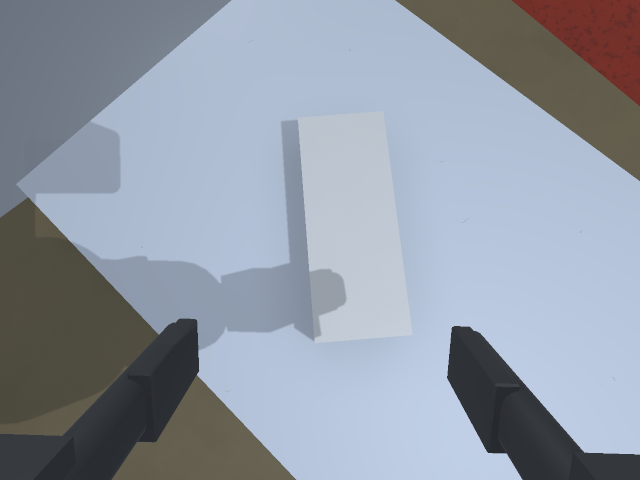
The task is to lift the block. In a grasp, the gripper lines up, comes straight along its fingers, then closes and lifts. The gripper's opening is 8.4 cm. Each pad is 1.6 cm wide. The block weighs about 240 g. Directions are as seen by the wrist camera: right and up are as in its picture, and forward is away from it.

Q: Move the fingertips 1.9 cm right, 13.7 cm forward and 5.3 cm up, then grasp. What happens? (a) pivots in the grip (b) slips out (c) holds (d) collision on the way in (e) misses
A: c

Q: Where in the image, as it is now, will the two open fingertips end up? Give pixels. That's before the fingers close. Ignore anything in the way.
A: (286, 214) and (411, 217)

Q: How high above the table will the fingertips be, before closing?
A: 1.1 cm
